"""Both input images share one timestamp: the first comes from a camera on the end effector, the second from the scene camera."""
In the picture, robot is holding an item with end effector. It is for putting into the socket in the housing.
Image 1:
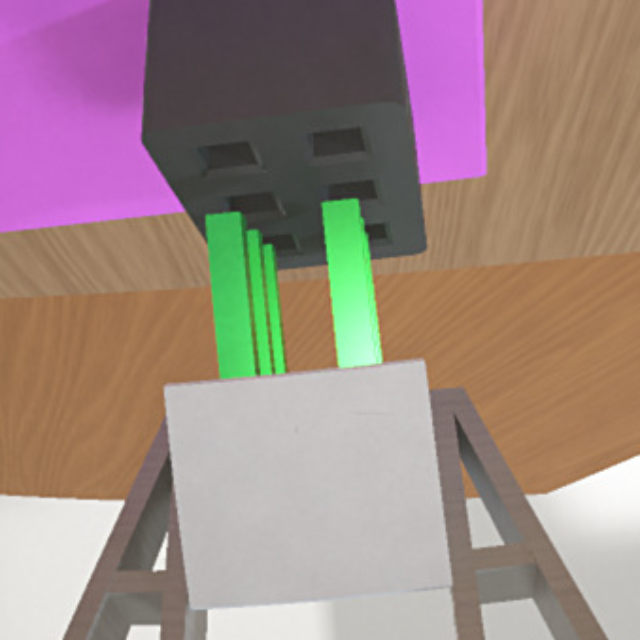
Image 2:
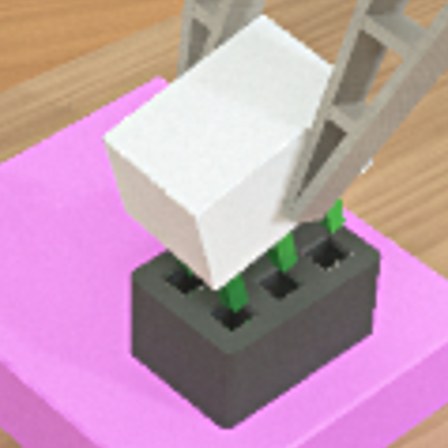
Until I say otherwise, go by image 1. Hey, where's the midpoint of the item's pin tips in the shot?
[295, 228]
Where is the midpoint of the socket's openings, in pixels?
[301, 202]
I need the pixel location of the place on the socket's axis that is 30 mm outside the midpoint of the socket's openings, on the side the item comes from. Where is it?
[316, 454]
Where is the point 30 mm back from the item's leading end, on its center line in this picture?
[324, 490]
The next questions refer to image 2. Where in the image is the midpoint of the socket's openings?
[256, 264]
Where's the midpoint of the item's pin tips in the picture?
[262, 243]
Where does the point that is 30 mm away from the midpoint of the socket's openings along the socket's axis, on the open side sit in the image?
[264, 140]
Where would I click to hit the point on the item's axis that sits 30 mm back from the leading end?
[237, 143]
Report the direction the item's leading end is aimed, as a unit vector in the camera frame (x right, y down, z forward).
[0.19, 0.61, 0.77]
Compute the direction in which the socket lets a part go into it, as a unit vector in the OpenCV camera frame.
[0.00, 0.76, 0.65]
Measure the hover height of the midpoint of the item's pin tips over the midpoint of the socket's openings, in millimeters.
4.0 mm
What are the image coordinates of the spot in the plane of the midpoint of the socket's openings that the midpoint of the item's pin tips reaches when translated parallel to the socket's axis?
[261, 259]
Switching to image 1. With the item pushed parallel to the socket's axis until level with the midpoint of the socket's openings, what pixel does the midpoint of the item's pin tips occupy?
[294, 196]
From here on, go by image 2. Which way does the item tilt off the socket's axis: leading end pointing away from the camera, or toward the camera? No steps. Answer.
Away
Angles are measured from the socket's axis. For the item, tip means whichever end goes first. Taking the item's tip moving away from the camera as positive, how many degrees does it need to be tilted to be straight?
-12°
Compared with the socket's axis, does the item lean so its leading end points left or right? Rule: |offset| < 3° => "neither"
Right
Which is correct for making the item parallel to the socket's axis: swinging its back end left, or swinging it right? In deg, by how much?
Right, 10°
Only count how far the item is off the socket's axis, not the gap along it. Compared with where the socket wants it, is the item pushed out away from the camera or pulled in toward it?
Pushed out
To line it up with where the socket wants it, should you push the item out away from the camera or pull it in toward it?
Pull in
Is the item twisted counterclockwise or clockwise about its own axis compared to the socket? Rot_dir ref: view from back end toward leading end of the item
Clockwise
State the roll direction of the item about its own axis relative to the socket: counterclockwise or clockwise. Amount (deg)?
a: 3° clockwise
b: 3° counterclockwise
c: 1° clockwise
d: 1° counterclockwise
a
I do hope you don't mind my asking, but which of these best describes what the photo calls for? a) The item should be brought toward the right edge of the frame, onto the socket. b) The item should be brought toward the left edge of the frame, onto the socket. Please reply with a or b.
b
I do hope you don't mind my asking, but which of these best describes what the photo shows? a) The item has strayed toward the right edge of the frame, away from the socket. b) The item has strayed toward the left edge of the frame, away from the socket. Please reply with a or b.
a
